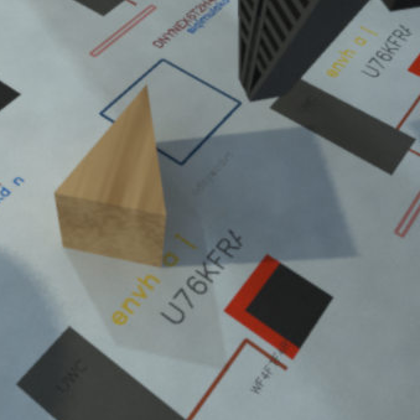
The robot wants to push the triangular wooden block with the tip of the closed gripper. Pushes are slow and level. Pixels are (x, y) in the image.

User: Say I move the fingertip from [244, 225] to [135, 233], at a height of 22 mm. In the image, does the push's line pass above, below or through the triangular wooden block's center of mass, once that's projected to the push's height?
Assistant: Below it

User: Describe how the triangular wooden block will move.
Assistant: It slides, and turns clockwise by about 35° (seen from above).
